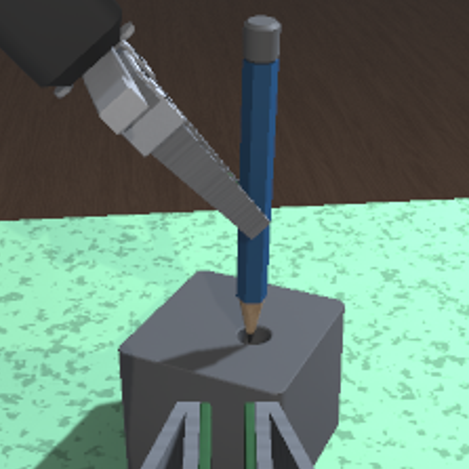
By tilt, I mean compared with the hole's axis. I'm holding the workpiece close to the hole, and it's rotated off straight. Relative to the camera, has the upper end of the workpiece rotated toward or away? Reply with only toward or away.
toward
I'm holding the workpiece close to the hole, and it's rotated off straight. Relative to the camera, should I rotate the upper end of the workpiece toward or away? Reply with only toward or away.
away
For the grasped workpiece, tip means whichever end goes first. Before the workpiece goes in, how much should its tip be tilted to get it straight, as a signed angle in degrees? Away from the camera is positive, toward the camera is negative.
-5°
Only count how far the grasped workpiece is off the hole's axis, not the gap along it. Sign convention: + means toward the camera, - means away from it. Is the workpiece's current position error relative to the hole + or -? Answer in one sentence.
The error is +.
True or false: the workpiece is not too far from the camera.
True
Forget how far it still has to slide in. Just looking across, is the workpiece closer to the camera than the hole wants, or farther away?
closer
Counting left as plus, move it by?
-1.2 mm
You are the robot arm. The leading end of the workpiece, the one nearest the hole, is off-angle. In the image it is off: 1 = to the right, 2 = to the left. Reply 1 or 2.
2
